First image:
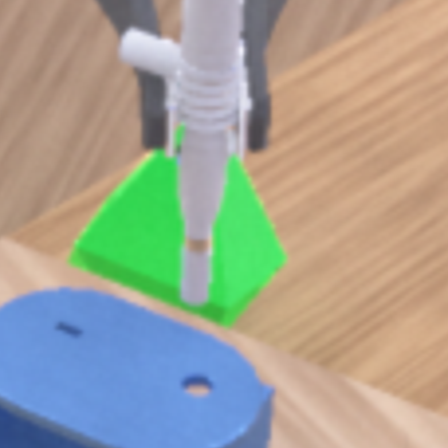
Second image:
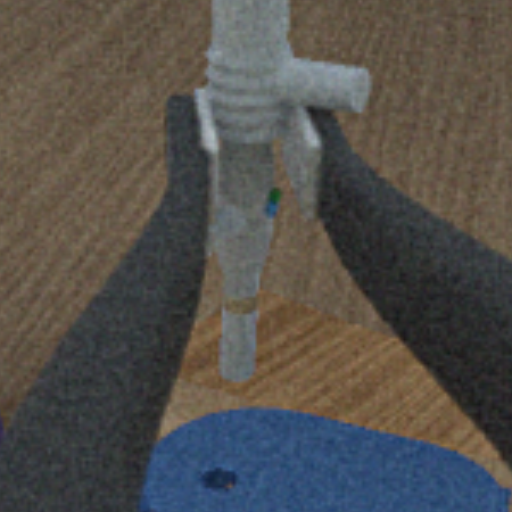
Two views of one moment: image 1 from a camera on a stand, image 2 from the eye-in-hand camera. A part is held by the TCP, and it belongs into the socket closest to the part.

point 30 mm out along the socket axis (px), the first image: (208, 229)
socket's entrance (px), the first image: (198, 383)
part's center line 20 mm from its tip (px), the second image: (243, 233)
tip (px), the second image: (236, 372)
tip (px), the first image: (194, 296)
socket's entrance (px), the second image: (219, 477)
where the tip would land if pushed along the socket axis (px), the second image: (230, 477)
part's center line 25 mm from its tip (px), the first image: (203, 161)
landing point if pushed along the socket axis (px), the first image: (189, 383)

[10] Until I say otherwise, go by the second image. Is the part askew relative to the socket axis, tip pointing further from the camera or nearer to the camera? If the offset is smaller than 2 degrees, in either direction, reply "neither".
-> neither

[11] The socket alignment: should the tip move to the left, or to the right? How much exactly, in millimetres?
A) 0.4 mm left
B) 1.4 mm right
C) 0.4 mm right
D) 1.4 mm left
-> D

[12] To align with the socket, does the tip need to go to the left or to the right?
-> left
